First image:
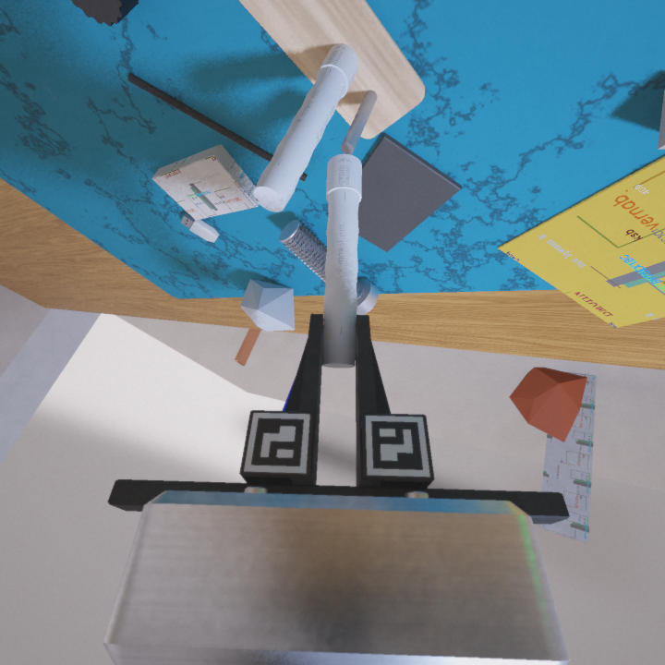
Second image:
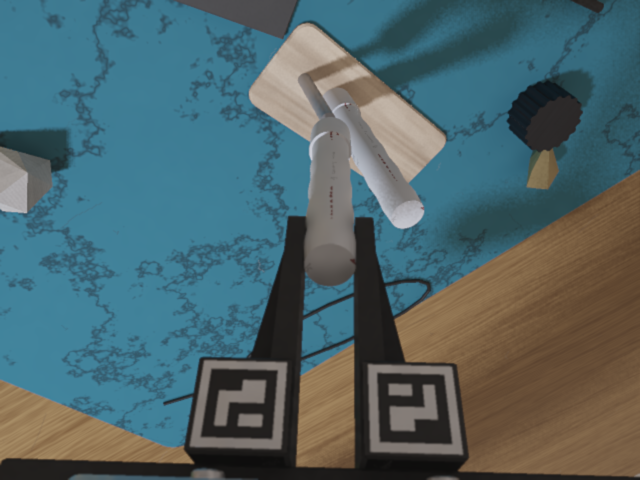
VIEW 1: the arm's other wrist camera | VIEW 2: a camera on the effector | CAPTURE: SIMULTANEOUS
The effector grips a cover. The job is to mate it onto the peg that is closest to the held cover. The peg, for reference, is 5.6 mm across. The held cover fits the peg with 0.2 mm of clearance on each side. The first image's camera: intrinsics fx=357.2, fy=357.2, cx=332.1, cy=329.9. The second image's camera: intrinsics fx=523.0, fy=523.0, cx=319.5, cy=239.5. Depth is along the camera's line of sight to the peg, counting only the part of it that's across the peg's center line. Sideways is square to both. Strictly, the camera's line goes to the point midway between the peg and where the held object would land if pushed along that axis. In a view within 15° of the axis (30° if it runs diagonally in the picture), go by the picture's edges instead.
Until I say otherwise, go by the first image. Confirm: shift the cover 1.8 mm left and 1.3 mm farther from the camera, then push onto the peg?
Not yet. Swing the cover's rear end 19.0° left and 4.4° closer to the camera, pivoting on its leading end. Then make that move, and slide it straight on.
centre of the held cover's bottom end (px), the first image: [344, 165]
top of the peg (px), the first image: [347, 148]
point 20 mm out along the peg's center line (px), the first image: [331, 183]
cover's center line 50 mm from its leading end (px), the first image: [341, 283]
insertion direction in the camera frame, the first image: [0.32, -0.87, 0.38]
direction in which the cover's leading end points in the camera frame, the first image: [0.03, -0.97, 0.24]
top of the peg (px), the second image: [328, 119]
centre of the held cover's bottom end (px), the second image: [330, 135]
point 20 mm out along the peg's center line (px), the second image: [345, 147]
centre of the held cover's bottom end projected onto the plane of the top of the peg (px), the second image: [322, 122]
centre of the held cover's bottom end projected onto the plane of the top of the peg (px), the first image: [352, 148]
